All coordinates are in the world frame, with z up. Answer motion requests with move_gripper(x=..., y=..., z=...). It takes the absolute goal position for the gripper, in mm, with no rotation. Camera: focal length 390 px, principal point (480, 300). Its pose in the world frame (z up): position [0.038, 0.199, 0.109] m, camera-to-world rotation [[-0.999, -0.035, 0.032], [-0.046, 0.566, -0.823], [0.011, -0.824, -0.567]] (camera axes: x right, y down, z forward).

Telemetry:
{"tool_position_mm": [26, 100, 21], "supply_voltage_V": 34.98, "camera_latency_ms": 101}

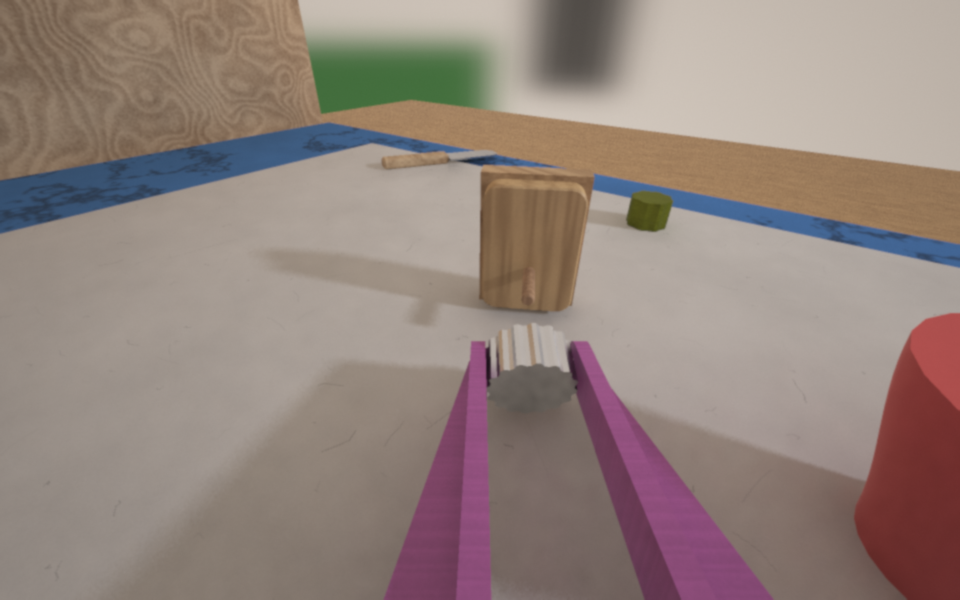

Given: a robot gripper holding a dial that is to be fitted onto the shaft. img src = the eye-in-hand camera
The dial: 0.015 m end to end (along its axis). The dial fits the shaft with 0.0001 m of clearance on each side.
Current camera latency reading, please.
101 ms

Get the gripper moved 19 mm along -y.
move_gripper(x=26, y=81, z=21)
